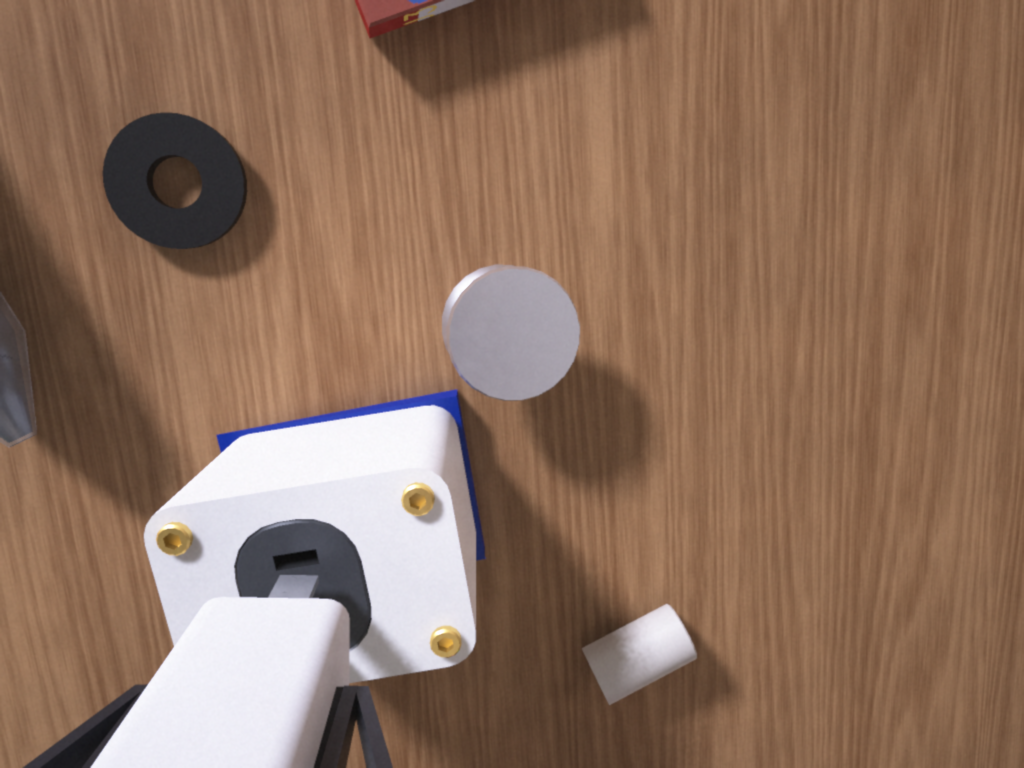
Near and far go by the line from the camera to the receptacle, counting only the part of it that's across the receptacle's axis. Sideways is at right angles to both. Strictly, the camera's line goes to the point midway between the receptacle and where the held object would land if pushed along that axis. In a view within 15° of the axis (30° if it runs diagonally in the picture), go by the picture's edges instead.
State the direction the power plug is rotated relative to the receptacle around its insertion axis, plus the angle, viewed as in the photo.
clockwise, 11.8°
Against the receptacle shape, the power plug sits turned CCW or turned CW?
CW
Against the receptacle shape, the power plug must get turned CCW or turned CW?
CCW
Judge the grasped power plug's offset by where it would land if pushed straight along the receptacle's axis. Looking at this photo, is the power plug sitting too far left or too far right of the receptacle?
It's sitting too far right.
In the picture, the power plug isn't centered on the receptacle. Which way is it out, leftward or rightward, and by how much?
Rightward, 1 mm
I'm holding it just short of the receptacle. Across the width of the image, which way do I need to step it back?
To the left.
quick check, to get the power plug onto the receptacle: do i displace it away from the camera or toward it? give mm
toward the camera, 2 mm
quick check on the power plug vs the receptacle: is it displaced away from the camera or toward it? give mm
away from the camera, 2 mm
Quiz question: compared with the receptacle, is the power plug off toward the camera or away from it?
Away from it
